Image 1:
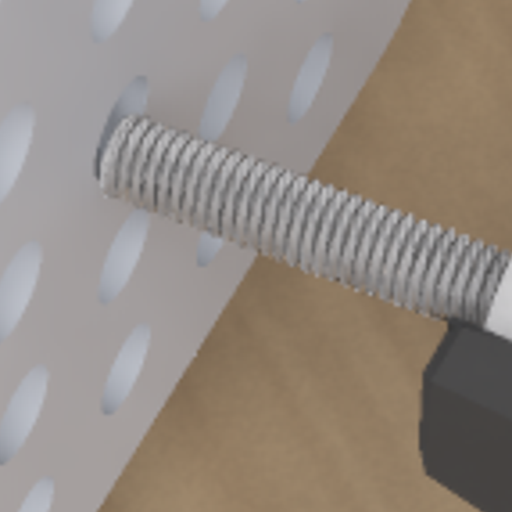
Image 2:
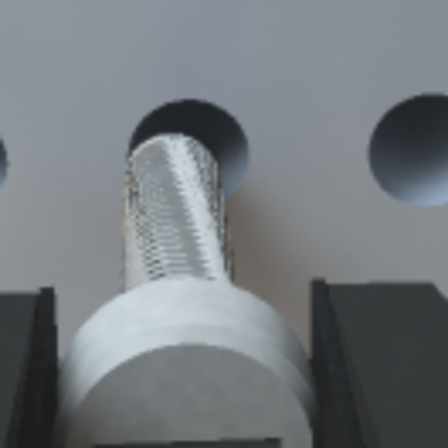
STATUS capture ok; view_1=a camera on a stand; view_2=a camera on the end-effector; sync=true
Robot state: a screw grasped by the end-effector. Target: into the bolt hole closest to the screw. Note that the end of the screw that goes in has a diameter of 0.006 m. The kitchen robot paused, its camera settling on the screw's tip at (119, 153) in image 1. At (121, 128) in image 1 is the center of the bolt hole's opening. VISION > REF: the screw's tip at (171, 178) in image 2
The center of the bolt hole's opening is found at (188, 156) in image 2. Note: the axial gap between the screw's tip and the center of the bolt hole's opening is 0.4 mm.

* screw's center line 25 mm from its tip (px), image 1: (457, 280)
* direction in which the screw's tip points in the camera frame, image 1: [-0.87, -0.38, 0.31]
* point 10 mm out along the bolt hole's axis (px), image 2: (193, 228)
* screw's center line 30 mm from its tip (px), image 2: (186, 407)
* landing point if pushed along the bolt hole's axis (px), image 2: (171, 176)
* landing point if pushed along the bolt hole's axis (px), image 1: (114, 151)

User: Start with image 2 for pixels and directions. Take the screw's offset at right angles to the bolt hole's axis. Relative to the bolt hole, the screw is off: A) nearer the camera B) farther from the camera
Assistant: B

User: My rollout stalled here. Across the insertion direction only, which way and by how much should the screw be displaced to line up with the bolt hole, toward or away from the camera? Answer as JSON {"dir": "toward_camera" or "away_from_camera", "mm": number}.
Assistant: {"dir": "toward_camera", "mm": 1.2}

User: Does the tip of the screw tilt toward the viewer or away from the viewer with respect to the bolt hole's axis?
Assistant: away

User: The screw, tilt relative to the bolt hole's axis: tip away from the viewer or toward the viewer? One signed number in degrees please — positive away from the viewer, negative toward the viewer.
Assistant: 5

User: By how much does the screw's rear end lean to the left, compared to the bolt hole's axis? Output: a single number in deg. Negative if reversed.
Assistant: -1

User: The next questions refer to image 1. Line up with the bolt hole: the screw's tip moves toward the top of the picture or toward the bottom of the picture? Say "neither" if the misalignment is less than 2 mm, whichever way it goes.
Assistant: neither
